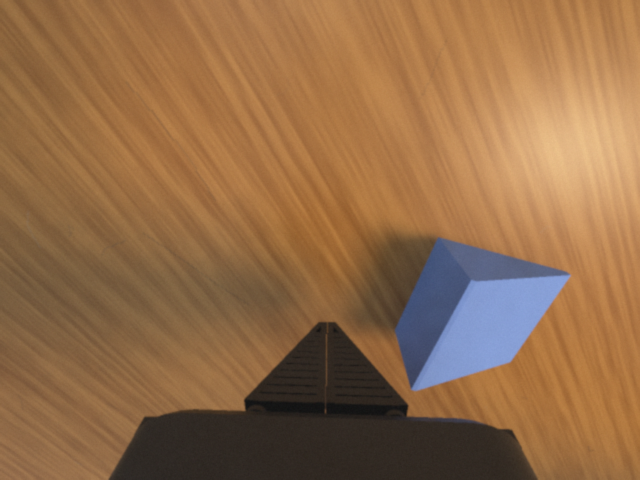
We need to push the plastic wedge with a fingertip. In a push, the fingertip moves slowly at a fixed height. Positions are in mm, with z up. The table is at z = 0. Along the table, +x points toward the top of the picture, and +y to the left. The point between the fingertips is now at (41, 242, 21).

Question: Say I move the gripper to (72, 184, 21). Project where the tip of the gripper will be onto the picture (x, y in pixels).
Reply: (485, 272)

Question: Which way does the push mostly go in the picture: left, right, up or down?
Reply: right

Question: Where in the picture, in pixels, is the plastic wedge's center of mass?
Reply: (469, 314)

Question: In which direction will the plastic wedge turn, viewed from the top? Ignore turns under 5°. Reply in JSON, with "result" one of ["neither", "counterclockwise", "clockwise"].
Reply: {"result": "clockwise"}

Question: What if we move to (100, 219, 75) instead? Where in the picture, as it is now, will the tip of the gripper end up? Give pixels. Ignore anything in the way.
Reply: (453, 280)
